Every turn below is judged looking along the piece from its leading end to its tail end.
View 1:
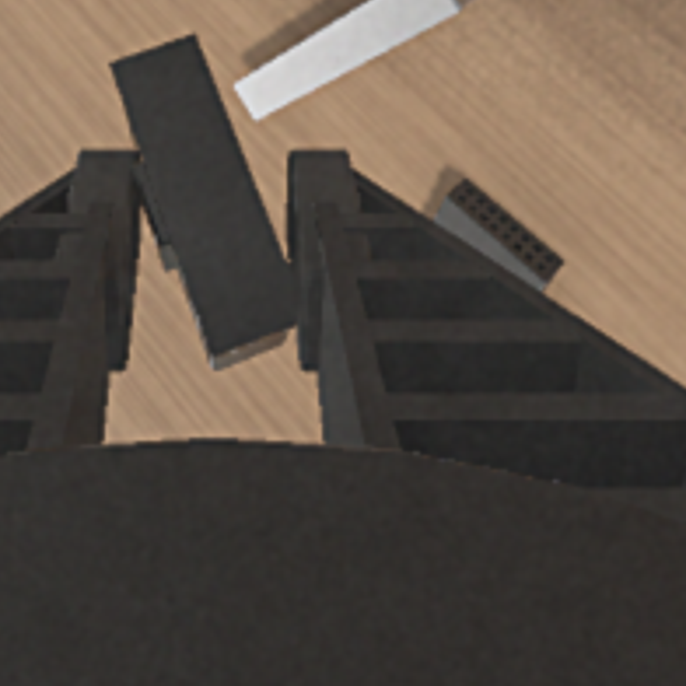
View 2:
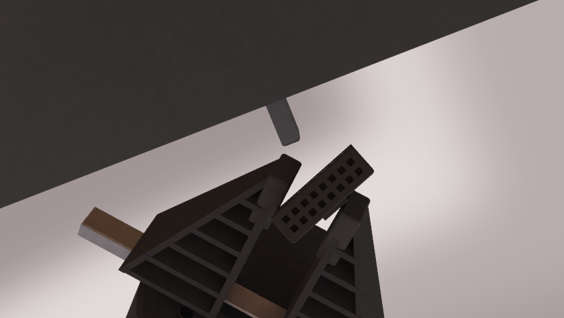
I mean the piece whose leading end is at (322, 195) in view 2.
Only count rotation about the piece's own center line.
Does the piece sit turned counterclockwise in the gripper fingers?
no

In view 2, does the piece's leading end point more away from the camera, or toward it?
toward
